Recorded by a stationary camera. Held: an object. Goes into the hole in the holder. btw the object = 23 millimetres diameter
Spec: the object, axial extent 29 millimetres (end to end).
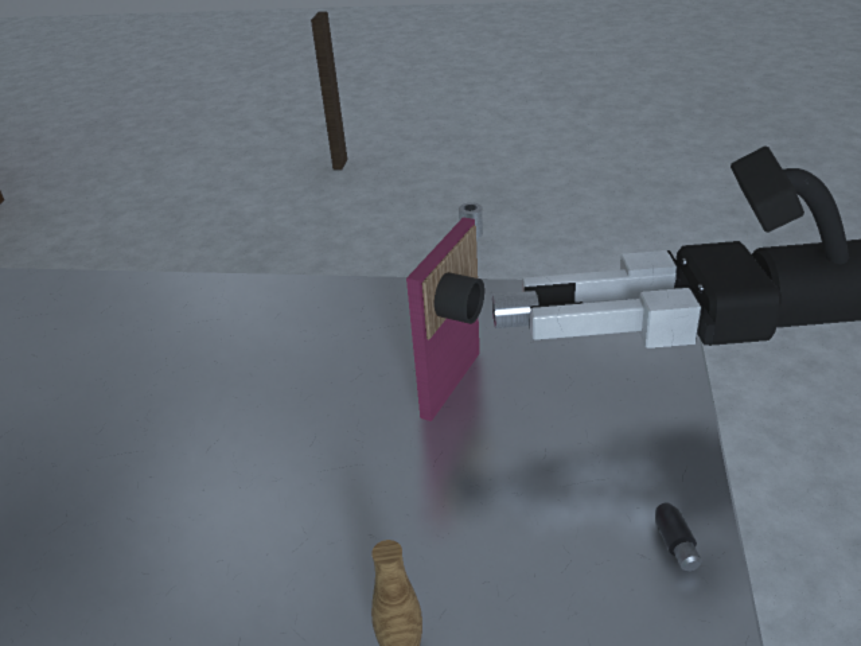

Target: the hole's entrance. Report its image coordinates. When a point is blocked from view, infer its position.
(475, 301)
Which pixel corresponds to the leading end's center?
(494, 311)
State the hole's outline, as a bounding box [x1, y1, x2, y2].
[467, 283, 482, 319]
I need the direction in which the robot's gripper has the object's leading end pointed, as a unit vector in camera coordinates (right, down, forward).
[-1.00, 0.08, 0.00]
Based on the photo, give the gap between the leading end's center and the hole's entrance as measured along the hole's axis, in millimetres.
12 mm
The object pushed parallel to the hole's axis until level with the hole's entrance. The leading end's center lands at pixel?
(477, 307)
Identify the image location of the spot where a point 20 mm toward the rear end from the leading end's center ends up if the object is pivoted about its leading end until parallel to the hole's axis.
(522, 317)
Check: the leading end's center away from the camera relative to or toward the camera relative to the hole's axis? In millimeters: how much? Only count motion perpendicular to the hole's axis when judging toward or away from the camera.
Unclear from this view: somewhere between 1 mm toward and 10 mm away. I'd look again from closer, or from another side.
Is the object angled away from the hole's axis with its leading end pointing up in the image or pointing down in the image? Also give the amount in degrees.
down, 17°
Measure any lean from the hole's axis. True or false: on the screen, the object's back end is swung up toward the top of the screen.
True
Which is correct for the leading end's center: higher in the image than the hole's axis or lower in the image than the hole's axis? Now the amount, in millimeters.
lower, 4 mm
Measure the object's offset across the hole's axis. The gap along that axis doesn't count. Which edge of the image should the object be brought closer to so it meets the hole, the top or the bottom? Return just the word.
top
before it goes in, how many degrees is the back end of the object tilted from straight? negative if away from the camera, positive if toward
-24°
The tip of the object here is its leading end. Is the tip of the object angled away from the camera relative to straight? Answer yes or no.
no
